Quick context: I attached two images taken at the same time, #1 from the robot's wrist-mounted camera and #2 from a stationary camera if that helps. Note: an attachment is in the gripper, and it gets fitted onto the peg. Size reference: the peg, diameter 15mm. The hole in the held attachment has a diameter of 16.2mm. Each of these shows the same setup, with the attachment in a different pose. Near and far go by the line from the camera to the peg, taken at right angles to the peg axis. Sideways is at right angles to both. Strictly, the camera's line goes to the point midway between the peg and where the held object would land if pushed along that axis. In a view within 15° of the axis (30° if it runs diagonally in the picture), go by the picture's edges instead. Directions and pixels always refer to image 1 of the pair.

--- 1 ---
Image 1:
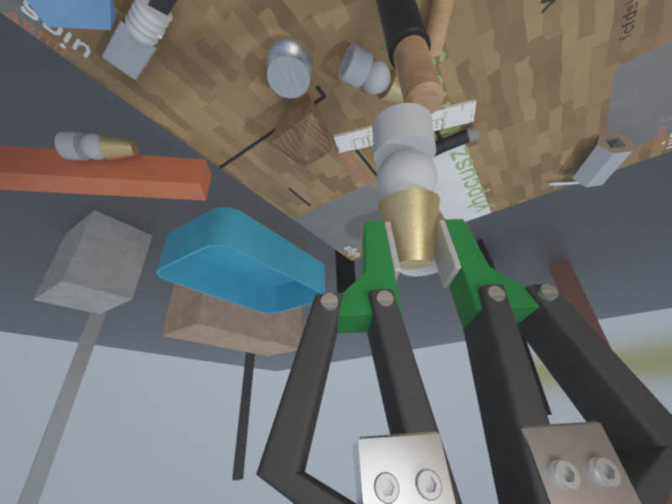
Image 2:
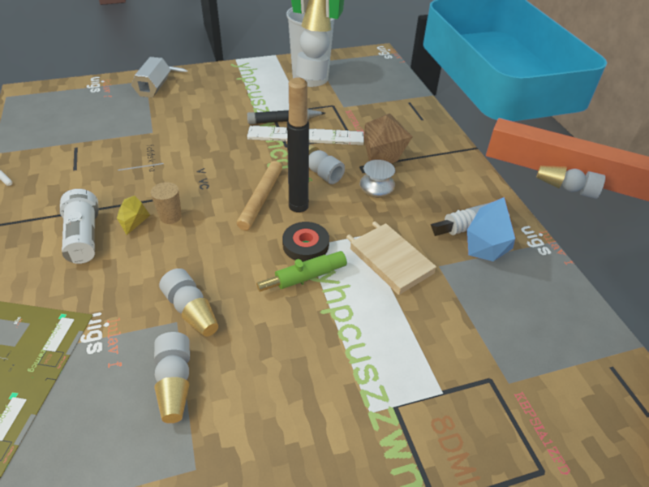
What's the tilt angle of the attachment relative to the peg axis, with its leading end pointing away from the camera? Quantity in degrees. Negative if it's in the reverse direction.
-10

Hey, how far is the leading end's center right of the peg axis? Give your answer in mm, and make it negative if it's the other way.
-10.6

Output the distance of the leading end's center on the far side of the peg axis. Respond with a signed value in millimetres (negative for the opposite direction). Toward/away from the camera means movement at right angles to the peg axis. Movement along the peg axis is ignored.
3.5
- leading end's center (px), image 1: (401, 125)
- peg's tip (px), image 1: (425, 104)

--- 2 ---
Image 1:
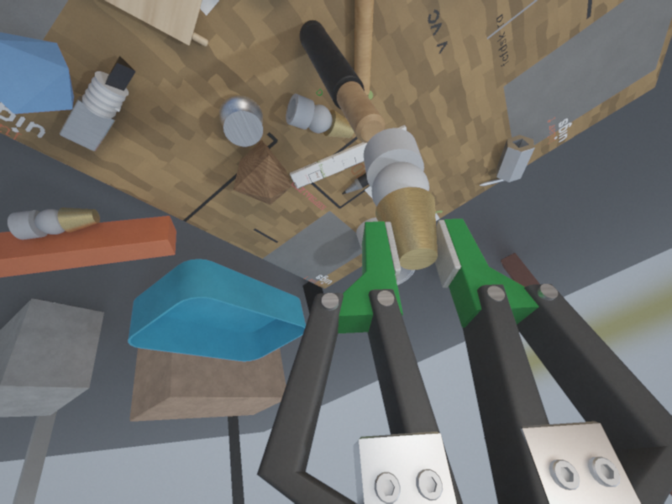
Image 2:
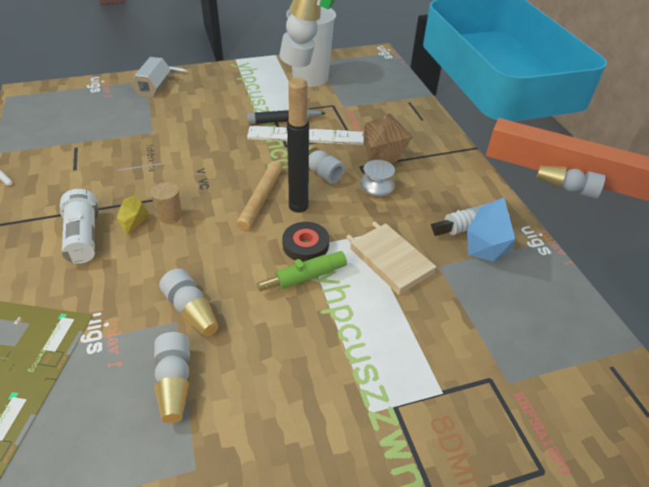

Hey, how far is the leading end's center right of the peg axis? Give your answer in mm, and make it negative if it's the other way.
1.7
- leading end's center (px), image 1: (389, 152)
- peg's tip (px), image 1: (371, 131)
